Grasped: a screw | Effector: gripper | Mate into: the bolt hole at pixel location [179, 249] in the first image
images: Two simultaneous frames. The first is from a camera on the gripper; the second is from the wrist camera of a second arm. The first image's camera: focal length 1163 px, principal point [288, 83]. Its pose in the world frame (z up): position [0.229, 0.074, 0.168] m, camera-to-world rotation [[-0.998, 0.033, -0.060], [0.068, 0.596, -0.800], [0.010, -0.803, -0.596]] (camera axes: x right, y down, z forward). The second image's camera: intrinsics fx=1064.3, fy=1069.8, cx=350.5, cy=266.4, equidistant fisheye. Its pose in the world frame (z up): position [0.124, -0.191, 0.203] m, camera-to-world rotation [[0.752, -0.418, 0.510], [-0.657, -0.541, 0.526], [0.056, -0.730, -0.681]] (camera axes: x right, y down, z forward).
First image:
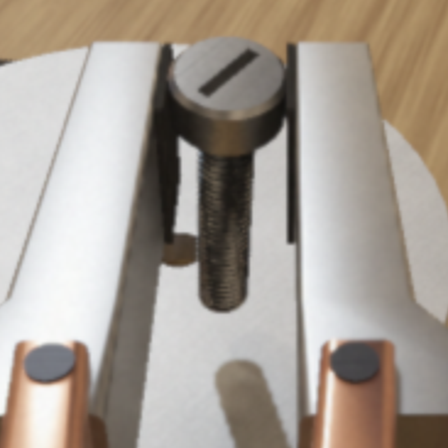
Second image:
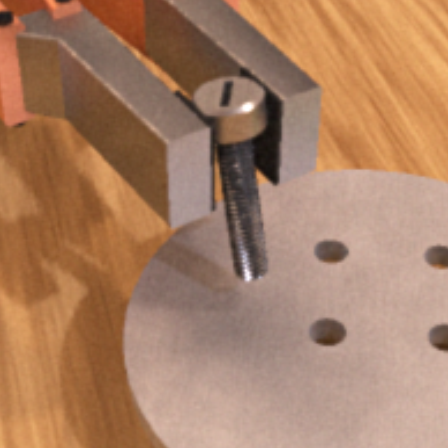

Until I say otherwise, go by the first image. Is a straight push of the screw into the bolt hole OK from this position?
Not yet. Tilt the screw's tail end 7° away from the camera, pivoting on its tip. Move the screw 7 mm left and 19 mm away from the camera. Then push it straight in.
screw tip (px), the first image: [222, 293]
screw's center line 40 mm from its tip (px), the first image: [227, 108]
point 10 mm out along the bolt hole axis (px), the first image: [176, 206]
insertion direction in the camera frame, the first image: [-0.01, 0.80, 0.60]
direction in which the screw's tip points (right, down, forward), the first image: [-0.06, 0.72, 0.69]
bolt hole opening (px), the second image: [327, 332]
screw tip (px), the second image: [251, 271]
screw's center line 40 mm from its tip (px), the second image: [230, 120]
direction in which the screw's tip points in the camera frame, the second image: [0.05, 0.77, 0.63]
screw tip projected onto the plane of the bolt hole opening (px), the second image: [252, 299]
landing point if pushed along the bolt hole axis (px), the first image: [223, 333]
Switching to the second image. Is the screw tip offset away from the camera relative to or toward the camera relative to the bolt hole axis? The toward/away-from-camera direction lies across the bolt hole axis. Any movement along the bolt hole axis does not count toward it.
away
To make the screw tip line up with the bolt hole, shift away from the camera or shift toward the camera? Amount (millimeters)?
toward, 10 mm
